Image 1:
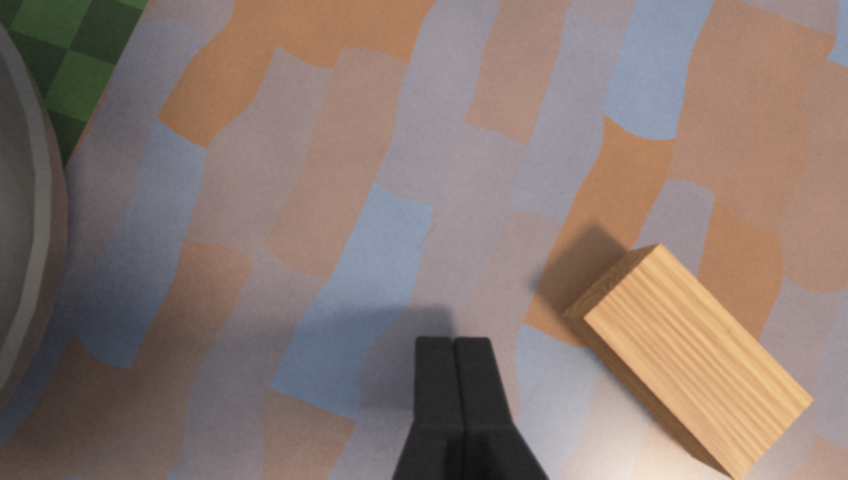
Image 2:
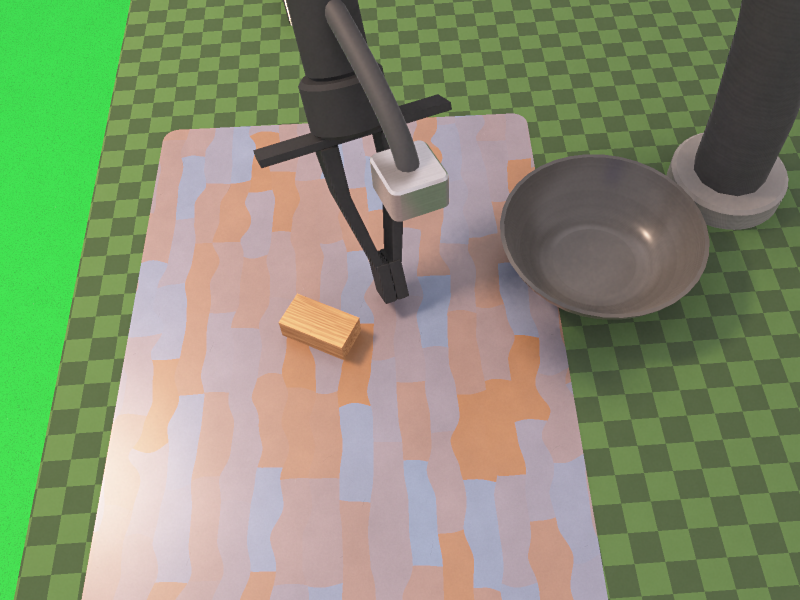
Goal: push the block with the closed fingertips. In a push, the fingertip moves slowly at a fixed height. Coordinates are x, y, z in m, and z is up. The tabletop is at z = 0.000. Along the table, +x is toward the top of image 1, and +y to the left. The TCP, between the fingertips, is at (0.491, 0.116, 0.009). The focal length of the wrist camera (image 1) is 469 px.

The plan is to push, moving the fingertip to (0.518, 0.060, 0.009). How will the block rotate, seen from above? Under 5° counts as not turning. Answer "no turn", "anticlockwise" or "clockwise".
clockwise

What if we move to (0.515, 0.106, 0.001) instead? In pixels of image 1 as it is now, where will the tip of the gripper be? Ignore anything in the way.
(482, 287)

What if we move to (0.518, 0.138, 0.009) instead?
(366, 273)
